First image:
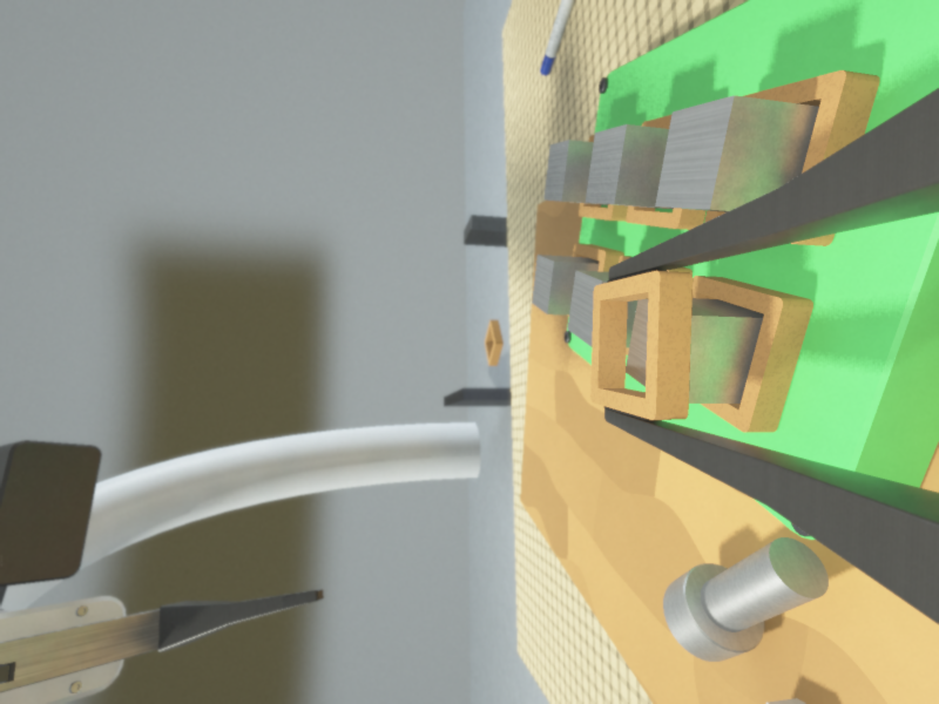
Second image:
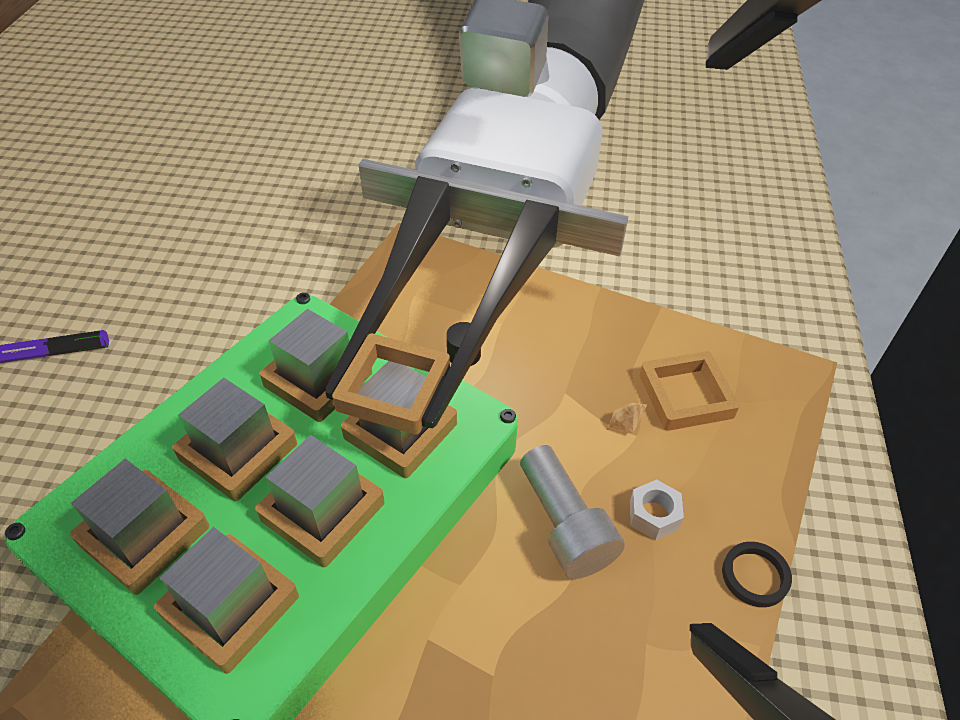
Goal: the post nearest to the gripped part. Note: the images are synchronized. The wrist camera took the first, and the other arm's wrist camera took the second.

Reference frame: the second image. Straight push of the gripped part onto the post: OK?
No. Roll the gripped part 17 degrees clockwise, as seen from its back end. Then guide it straight on.
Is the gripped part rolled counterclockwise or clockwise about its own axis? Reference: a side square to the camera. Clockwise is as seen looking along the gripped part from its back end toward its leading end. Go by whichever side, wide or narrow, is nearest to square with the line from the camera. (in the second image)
Clockwise
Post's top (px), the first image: [652, 346]
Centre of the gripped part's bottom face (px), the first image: [650, 345]
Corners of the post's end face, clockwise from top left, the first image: [638, 295], [686, 315], [667, 403], [624, 372]
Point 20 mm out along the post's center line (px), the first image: [580, 345]
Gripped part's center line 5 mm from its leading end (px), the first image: [632, 345]
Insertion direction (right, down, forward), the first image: [0.98, 0.02, 0.19]
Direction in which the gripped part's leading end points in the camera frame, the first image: [0.98, 0.02, 0.19]
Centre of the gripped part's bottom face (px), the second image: [393, 389]
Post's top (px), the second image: [395, 388]
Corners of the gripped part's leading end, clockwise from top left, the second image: [371, 346], [451, 368], [418, 436], [333, 411]
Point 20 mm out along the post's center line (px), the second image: [391, 353]
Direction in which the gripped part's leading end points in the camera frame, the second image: [-0.01, 0.65, 0.76]
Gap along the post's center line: 0 mm
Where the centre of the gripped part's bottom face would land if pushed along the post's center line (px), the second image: [393, 389]
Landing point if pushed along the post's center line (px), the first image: [650, 345]
